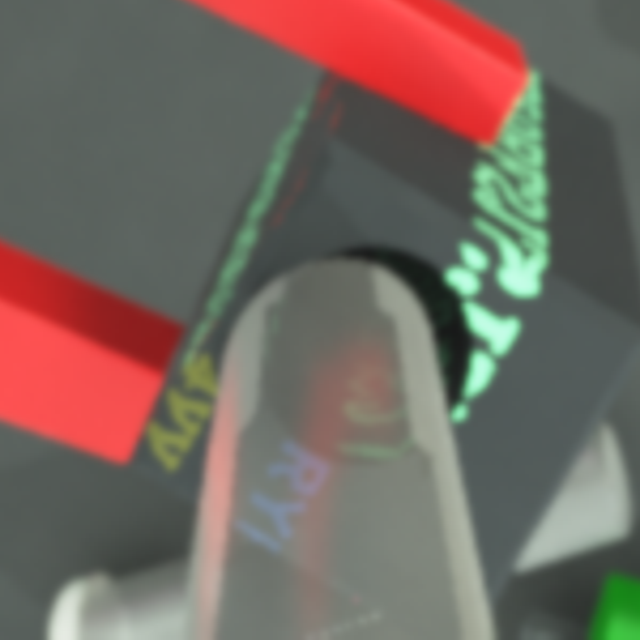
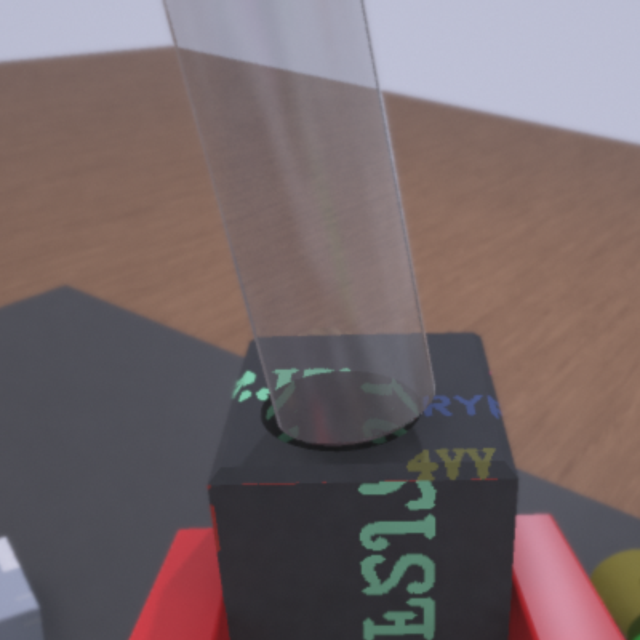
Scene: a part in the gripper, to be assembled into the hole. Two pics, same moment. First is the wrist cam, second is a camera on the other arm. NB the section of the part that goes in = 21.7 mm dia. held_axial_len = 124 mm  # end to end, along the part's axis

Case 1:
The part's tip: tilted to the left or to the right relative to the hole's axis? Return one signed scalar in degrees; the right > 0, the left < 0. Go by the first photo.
-6

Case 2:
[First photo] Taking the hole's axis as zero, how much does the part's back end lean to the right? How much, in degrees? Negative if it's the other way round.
6

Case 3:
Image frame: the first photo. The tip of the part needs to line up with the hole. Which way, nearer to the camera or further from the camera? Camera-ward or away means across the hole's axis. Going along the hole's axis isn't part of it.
nearer

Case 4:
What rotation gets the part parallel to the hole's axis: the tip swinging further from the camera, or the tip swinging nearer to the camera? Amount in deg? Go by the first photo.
8° nearer

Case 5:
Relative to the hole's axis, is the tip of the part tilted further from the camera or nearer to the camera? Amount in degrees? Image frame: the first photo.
8° further
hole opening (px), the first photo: [368, 354]
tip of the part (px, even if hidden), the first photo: [328, 367]
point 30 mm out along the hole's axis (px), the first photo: [334, 534]
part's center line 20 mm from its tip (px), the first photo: [330, 452]
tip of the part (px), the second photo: [357, 407]
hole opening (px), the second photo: [341, 407]
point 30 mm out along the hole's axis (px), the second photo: [330, 195]
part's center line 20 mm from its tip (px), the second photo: [325, 267]
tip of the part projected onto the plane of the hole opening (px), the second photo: [357, 419]
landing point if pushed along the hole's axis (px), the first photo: [330, 358]

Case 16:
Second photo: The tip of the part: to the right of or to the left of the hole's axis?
right

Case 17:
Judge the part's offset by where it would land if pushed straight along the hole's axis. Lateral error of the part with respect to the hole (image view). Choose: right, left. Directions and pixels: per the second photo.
Right
